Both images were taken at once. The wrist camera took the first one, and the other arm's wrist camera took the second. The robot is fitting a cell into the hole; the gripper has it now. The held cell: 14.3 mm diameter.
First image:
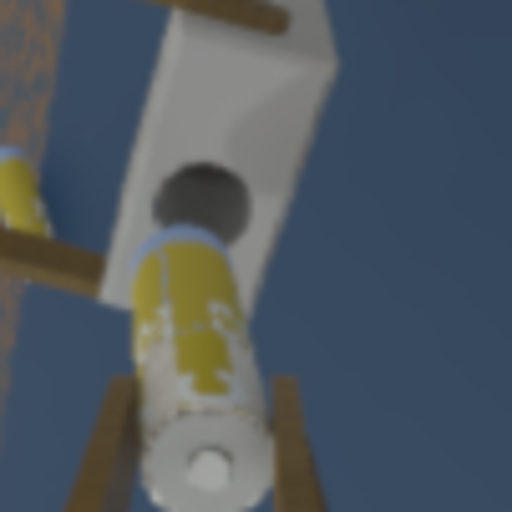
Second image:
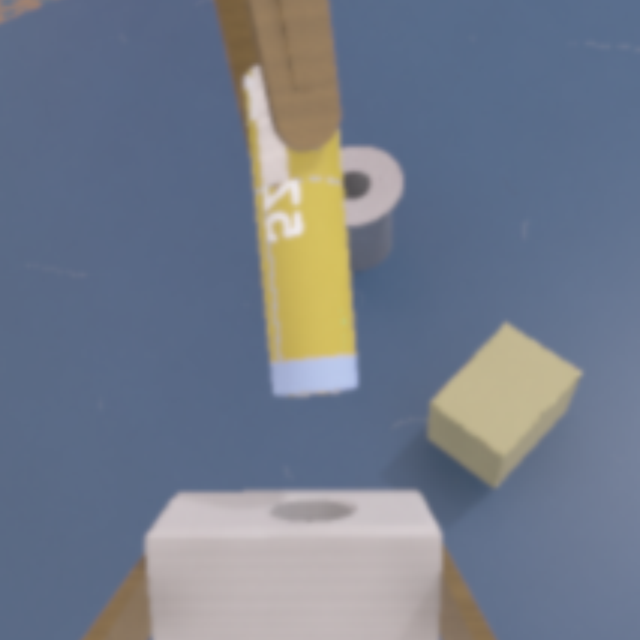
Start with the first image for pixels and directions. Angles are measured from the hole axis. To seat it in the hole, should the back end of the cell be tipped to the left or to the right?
left
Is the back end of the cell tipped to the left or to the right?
right
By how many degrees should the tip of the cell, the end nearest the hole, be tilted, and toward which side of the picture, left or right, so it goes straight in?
6° to the right
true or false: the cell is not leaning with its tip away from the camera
false
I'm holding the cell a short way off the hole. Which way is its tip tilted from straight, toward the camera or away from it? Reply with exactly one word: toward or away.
away
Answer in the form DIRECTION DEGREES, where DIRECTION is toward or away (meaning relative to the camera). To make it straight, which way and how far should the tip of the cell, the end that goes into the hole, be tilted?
toward 3
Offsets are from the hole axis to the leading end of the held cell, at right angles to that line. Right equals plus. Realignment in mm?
3 mm
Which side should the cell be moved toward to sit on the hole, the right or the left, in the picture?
right
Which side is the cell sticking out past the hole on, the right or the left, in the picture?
left
